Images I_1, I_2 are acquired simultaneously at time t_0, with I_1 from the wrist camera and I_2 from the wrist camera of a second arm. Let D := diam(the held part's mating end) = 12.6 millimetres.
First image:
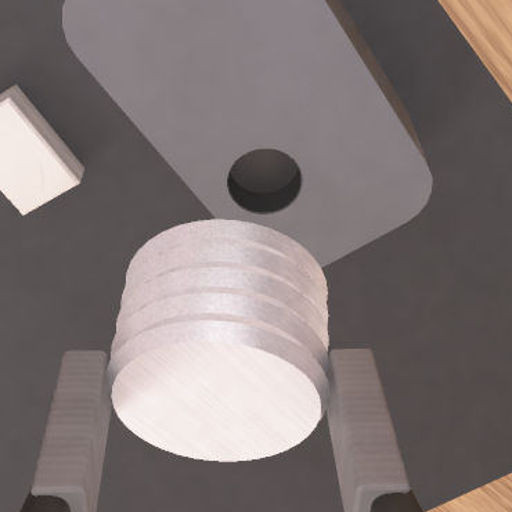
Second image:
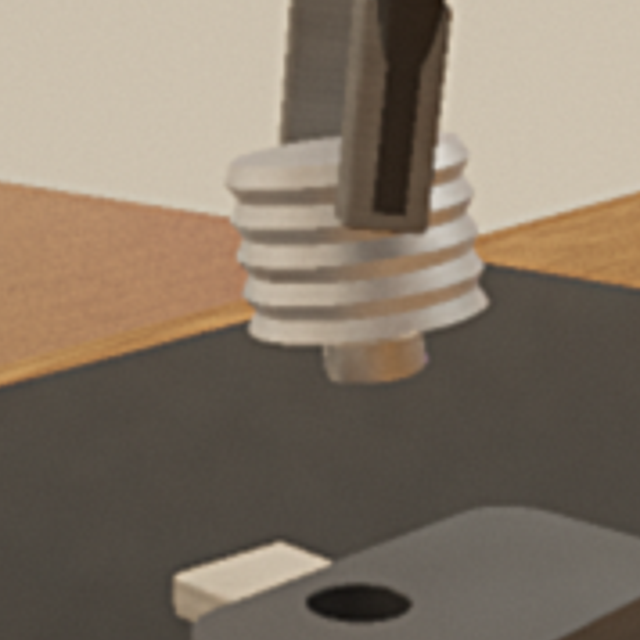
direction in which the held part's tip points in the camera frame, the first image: [0.08, -0.76, 0.65]
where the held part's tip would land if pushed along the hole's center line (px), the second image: (373, 582)
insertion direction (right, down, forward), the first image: [0.03, -0.65, 0.76]
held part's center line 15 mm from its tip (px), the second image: (360, 252)
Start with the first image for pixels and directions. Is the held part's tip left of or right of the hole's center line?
left
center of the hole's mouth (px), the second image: (359, 602)
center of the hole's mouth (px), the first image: (264, 182)
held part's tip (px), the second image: (377, 371)
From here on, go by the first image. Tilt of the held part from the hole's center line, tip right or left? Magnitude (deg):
right, 3.4°
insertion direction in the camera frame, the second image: [-0.06, 0.91, 0.41]
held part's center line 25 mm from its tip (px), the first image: (216, 392)
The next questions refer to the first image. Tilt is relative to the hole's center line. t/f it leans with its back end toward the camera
false
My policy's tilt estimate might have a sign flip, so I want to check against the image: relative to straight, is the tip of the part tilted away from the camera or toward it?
The tip is tilted toward the camera.
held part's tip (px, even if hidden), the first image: (228, 260)
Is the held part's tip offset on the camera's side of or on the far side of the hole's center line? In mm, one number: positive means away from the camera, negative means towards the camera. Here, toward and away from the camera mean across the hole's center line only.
-3.7
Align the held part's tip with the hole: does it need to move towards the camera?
no
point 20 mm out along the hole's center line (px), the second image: (361, 454)
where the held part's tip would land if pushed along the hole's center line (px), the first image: (230, 165)
